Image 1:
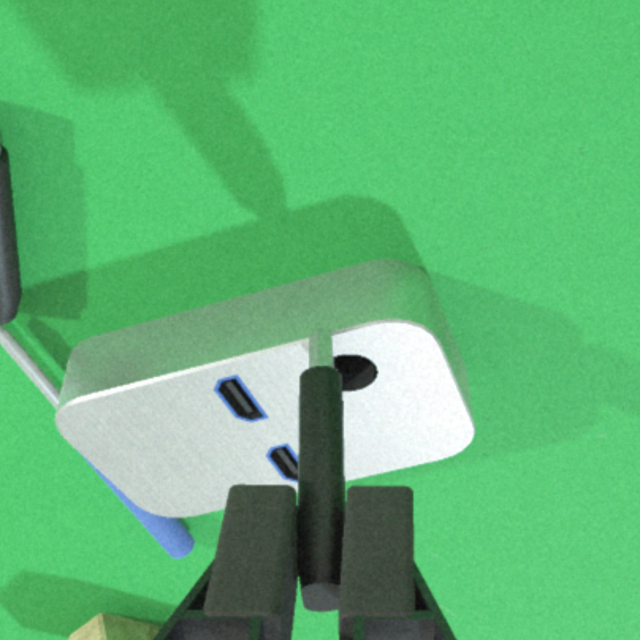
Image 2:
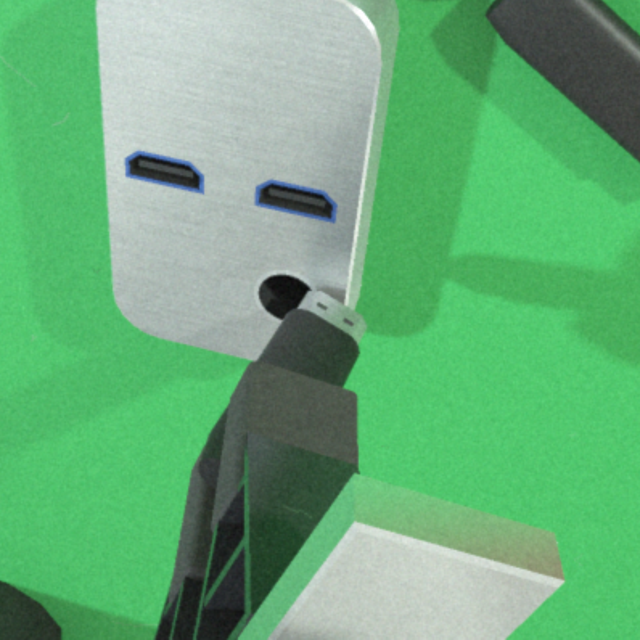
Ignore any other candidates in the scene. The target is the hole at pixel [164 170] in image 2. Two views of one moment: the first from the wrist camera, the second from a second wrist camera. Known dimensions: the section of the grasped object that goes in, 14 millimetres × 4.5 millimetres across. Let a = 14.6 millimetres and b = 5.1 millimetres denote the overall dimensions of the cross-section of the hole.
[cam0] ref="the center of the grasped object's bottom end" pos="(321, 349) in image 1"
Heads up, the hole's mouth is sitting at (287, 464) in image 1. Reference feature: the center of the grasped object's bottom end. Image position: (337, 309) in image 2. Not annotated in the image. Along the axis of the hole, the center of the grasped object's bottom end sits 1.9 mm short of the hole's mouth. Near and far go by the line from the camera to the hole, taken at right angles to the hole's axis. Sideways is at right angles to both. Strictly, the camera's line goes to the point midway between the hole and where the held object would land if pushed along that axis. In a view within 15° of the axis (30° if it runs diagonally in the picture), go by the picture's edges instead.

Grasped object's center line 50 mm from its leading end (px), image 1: (322, 596)
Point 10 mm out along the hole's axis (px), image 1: (287, 501)
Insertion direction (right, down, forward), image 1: [-0.08, -0.75, 0.66]
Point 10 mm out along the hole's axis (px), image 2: (143, 197)
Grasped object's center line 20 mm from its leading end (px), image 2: (303, 369)
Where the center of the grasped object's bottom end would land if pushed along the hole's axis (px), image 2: (339, 304)
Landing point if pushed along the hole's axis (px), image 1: (321, 342)
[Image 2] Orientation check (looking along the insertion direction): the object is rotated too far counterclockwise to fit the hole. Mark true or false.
False
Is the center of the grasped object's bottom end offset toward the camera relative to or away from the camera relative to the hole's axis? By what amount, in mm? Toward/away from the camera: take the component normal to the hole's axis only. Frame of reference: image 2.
Away, 8 mm
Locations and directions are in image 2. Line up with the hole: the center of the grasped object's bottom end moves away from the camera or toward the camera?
Toward
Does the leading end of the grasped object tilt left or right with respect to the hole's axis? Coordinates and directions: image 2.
Right
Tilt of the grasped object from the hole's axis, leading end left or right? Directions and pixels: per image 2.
Right
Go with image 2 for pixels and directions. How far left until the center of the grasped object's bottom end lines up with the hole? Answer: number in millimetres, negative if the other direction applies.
43
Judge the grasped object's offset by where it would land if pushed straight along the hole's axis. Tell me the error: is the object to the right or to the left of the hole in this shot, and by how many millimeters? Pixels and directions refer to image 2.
To the right, 43 millimeters
